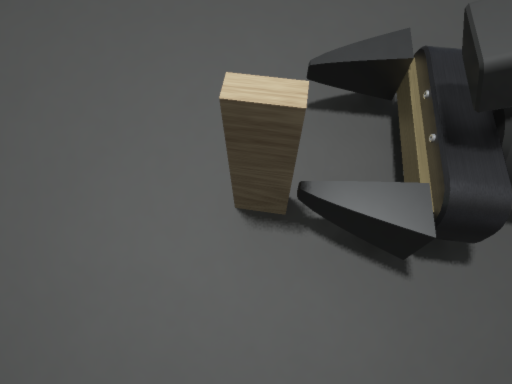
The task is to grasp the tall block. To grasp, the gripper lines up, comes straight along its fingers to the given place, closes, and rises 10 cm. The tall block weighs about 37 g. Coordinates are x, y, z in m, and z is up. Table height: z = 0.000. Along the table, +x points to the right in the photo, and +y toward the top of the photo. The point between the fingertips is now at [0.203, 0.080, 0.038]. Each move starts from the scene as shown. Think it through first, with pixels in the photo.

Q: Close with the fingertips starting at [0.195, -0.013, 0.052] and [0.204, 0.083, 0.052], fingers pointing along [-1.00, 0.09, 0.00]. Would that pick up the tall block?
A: Open fingertips: [303, 251] and [307, 104]
Their height above the table: 0.052 m
Way in: clear.
Between the pads: nothing. They close 0.006 m short of it.
Answer: No

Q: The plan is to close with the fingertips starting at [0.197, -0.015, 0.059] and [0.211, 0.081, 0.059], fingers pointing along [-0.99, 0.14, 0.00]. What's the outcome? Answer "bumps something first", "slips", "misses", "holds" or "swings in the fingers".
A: Open fingertips: [307, 251] and [319, 100]
Their height above the table: 0.059 m
Way in: clear.
Between the pads: nothing. They close 0.011 m short of it.
Answer: misses

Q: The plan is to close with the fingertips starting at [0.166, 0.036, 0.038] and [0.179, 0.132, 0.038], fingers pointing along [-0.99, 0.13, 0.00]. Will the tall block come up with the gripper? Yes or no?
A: Open fingertips: [247, 180] and [266, 68]
Their height above the table: 0.038 m
Way in: a finger hits the tall block at [290, 181].
Answer: No
